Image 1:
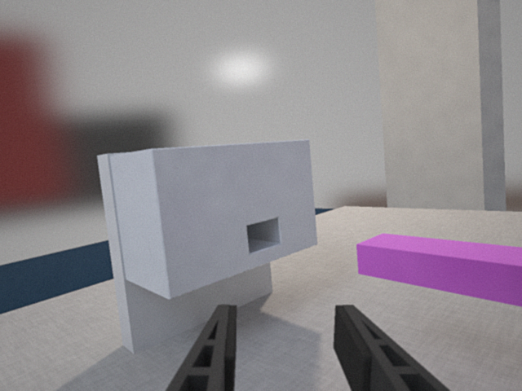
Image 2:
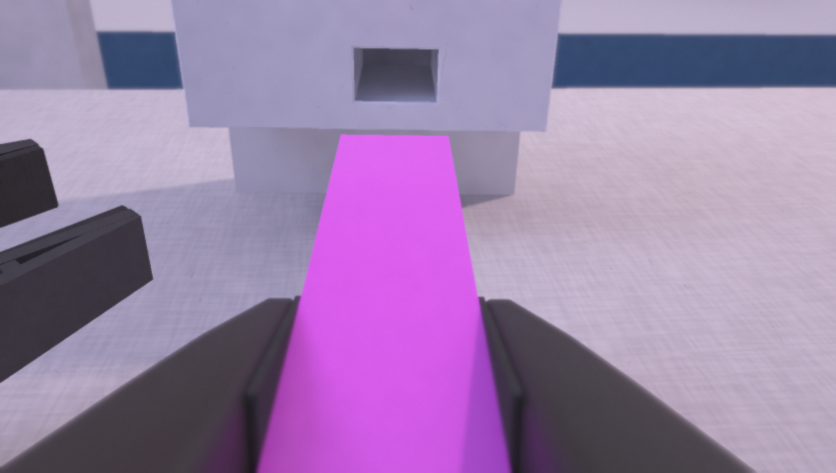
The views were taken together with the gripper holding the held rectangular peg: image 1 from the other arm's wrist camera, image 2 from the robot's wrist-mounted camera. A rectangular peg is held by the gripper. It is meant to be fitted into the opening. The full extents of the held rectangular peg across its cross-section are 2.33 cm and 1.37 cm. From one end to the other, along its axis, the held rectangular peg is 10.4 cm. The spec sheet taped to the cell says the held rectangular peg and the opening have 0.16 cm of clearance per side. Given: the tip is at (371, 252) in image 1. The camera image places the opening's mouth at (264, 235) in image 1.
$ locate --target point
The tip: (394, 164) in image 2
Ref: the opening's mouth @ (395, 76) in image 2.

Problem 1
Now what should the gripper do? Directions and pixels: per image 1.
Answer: Shift the rectangular peg 1.2 mm up in the image. Then guide it straight in.
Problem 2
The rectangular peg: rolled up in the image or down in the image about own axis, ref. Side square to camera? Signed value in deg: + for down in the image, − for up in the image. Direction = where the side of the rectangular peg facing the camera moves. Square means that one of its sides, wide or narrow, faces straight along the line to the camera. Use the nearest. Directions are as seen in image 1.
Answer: 19
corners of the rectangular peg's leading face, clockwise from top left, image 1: (356, 244), (382, 233), (384, 260), (358, 273)
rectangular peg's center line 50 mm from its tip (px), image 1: (494, 271)
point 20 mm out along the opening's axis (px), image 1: (288, 238)
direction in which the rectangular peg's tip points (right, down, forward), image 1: [-0.67, -0.01, 0.74]
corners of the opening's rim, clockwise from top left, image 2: (353, 48), (438, 49), (436, 103), (354, 101)
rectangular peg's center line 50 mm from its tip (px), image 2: (391, 285)
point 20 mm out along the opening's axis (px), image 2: (395, 93)
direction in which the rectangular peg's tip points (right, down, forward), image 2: [-0.02, -0.47, 0.88]
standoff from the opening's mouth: 71.6 mm
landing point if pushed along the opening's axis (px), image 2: (396, 80)
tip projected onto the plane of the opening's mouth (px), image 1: (265, 237)
